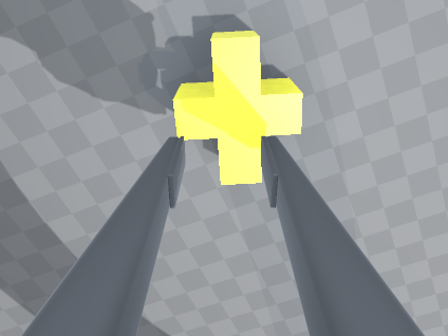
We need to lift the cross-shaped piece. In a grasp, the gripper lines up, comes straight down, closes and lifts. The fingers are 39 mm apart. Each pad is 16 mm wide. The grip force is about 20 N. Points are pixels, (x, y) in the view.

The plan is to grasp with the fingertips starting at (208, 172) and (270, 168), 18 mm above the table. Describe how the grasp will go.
It's held firmly, and lifts cleanly.
